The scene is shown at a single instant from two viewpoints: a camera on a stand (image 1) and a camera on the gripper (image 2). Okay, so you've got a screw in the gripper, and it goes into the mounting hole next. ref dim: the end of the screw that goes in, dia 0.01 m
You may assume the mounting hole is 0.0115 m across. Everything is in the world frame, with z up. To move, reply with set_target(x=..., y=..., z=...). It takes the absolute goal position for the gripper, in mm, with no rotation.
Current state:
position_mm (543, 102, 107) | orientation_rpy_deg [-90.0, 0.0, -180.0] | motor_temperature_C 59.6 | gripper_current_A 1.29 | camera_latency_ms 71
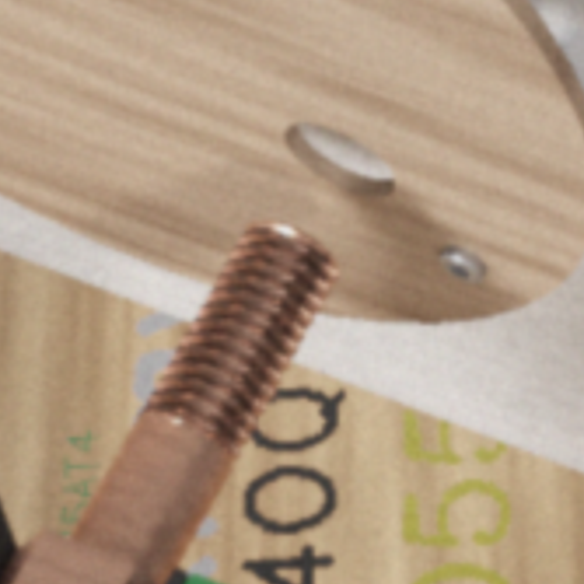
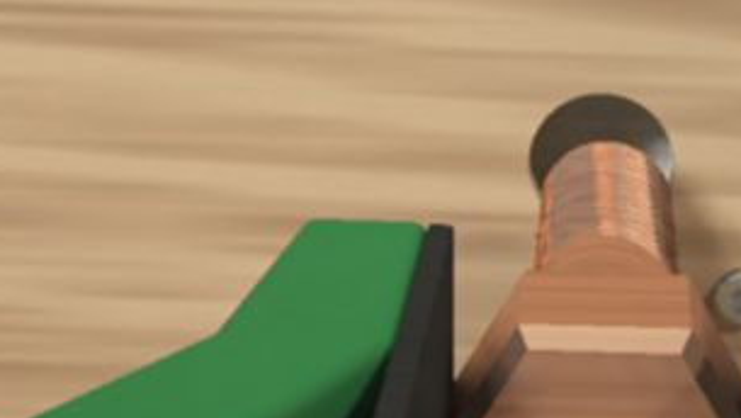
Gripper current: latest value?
1.29 A
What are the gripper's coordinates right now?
(543, 102, 107)
